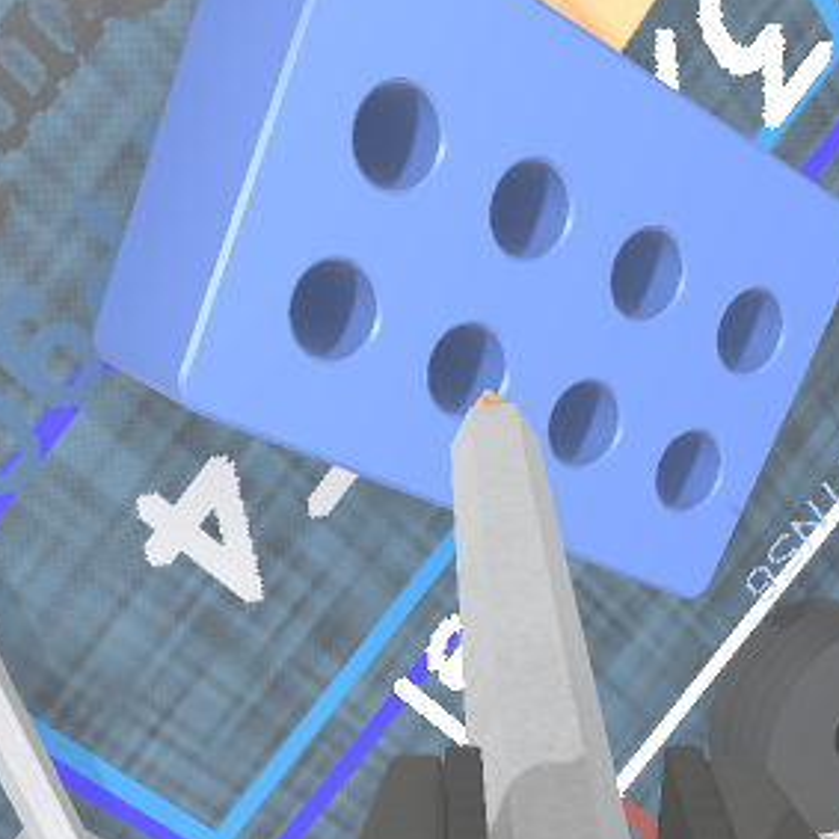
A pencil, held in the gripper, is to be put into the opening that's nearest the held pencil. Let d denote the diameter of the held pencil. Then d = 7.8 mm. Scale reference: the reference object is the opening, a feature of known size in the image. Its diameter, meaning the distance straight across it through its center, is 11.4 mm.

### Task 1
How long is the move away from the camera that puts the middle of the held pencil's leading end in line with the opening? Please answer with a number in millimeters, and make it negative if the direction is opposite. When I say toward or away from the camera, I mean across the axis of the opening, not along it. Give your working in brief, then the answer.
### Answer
Leading end at (487, 393), opening at (336, 311)
Gap along the axis ≈ 39.7 mm
Pushed straight in, it lands at (319, 330)
Its miss has a component of 10.1 px closer to the camera
Scale that way ≈ 7.62 px/mm
Offset = 10.1 / 7.62 = 1.3 mm
=> 1.3
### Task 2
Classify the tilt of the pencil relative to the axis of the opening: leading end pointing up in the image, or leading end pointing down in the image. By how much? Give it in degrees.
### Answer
Up, 12°
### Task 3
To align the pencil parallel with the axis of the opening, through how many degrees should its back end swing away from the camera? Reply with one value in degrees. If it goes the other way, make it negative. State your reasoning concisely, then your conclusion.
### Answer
Leading end at (487, 393)
50 mm back along its center line: (513, 578)
If it were straight, that would be at (833, 524)
The difference has a component of 223.7 px closer to the camera
At about 10.58 px/mm, that's 223.7 / 10.58 = 21.1 mm
Its back end leans asin(21.1 / 50) = 25° that way, so its leading end points farther from the camera
=> 25
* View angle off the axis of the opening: 26°
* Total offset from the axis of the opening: 2.9 mm
